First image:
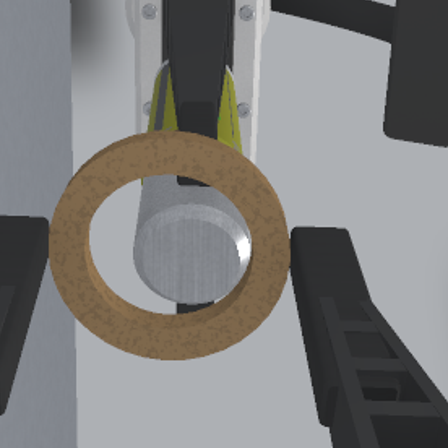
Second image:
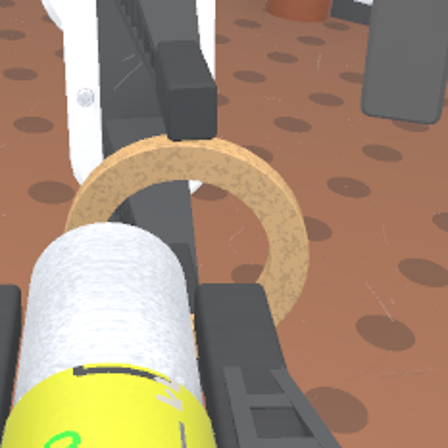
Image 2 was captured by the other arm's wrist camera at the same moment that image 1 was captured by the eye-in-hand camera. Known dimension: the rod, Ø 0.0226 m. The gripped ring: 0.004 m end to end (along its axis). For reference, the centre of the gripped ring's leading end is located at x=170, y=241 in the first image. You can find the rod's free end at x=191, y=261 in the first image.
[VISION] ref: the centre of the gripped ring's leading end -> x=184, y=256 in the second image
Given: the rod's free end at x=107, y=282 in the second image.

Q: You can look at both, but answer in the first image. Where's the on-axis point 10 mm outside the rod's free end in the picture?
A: x=190, y=294

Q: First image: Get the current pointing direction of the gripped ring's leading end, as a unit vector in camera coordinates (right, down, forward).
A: [0.04, -0.23, 0.97]

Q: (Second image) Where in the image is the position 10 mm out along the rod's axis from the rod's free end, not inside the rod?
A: x=107, y=245

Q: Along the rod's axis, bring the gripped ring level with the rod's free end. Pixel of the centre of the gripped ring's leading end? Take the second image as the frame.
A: x=190, y=302

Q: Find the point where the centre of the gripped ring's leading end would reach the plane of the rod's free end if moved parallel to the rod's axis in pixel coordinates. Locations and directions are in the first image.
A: x=172, y=204

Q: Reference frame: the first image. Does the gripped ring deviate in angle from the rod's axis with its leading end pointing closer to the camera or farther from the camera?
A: farther

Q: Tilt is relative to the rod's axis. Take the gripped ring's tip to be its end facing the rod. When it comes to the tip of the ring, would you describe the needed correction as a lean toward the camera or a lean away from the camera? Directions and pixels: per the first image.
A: Toward

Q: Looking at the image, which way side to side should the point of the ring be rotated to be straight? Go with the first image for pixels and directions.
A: Left

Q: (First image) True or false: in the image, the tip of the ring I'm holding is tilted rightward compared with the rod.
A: True

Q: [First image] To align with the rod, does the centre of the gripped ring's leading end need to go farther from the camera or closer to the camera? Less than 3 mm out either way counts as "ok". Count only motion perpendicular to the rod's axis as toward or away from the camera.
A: farther

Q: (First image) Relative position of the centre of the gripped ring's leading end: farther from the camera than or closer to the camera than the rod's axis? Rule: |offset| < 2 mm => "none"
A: closer

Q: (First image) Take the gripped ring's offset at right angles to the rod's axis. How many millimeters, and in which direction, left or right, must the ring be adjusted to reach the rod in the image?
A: 3.9 mm, right

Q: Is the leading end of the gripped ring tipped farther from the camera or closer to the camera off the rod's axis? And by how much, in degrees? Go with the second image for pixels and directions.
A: 2.2° closer

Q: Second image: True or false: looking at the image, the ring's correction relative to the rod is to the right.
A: False
